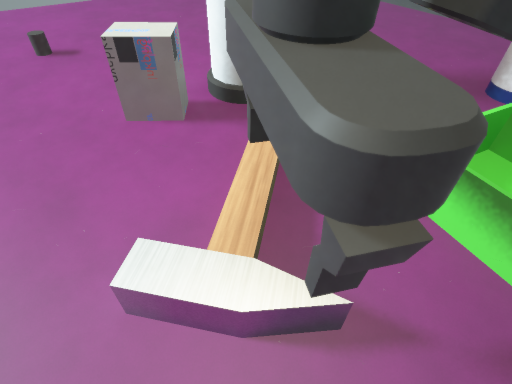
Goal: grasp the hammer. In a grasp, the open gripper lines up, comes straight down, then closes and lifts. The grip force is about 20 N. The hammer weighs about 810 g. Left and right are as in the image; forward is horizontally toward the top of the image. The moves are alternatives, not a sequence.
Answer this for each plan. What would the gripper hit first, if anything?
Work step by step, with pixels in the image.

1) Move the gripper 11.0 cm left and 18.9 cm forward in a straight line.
Path of the gripper's tip: (289, 194) to (165, 62)
Height above the table: 5.5 cm to 5.5 cm
After 13.9 cm, a finger hits the box at (172, 32).
Answer: The box

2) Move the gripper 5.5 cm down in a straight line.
Path of the gripper's tip: (289, 194) to (282, 252)
Height above the table: 5.5 cm to 0.0 cm
After 2.4 cm, a finger hits the hammer at (338, 297).
Answer: The hammer
